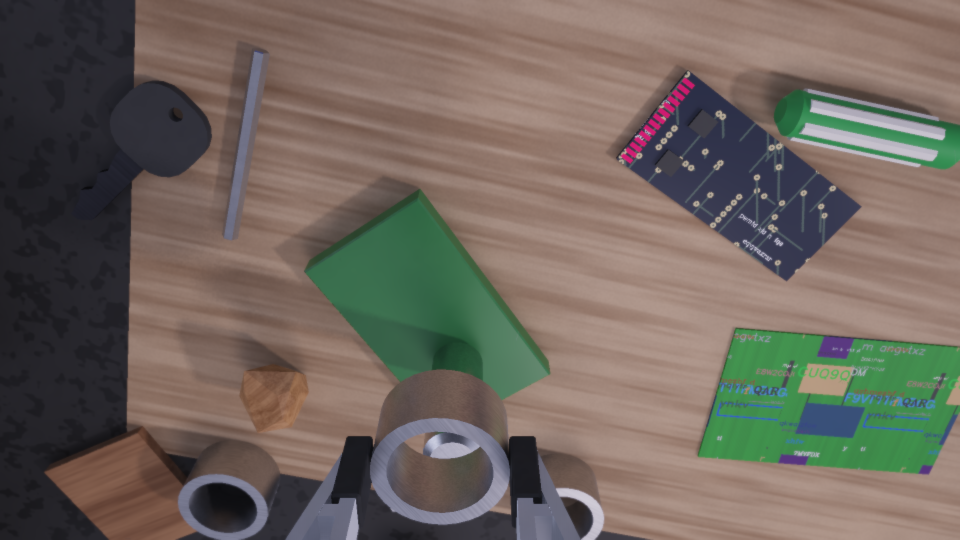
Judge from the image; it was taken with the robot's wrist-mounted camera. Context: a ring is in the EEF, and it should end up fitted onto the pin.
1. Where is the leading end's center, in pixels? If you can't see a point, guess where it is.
(443, 421)
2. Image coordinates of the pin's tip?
(452, 460)
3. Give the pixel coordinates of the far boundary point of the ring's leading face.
(441, 469)
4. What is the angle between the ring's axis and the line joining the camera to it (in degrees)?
39.4°
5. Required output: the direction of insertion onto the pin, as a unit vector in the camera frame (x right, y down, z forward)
[0.00, -0.45, 0.90]
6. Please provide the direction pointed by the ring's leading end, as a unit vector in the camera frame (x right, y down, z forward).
[0.00, -0.46, 0.89]
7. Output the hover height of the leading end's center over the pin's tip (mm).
7.9 mm
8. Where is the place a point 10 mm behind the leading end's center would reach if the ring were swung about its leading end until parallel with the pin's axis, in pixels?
(441, 449)
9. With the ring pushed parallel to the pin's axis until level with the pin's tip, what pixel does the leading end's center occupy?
(445, 401)
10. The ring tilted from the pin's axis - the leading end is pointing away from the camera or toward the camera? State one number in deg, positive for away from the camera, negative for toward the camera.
-0.8
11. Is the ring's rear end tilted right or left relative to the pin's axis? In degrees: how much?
0.0°
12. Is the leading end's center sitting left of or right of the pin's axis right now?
left
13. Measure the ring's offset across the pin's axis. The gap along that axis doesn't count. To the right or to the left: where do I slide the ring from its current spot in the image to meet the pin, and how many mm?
To the right, 2.8 mm
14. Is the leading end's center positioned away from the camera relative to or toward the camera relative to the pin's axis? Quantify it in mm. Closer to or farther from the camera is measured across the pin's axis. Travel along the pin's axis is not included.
toward, 19.0 mm
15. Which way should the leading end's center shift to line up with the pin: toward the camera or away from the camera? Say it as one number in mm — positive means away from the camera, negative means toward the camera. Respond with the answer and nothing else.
19.0
